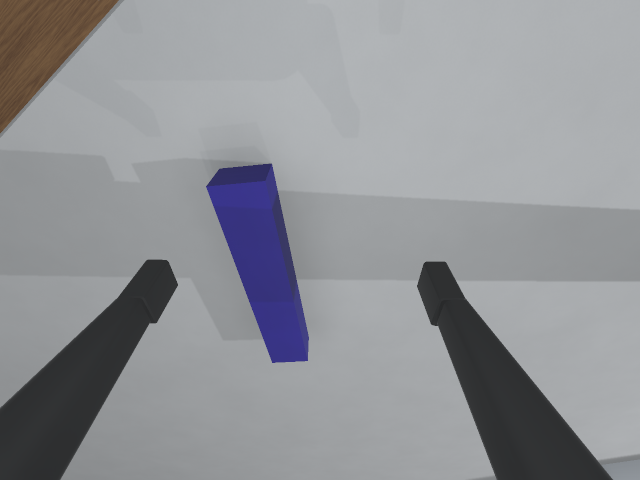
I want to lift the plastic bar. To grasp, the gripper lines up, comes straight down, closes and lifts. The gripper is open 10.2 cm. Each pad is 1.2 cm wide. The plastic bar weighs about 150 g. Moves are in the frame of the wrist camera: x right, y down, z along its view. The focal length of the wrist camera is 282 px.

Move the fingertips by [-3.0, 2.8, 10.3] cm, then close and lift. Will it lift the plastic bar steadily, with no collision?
Yes

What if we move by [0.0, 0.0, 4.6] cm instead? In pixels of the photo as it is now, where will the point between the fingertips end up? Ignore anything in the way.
[303, 264]

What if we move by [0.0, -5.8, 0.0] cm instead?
[296, 134]

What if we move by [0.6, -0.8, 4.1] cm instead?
[313, 250]

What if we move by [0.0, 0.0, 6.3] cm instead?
[304, 261]

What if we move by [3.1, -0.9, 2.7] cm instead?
[361, 250]

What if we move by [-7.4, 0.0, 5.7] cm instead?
[184, 262]

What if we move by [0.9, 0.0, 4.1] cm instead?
[318, 264]

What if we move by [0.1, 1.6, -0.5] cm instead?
[297, 316]
